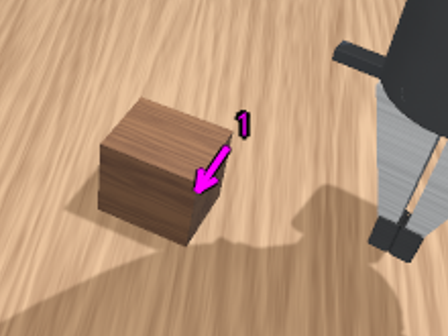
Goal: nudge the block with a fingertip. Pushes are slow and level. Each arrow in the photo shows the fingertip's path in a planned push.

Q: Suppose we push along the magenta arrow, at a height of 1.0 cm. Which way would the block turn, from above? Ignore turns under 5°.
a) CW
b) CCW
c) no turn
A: a
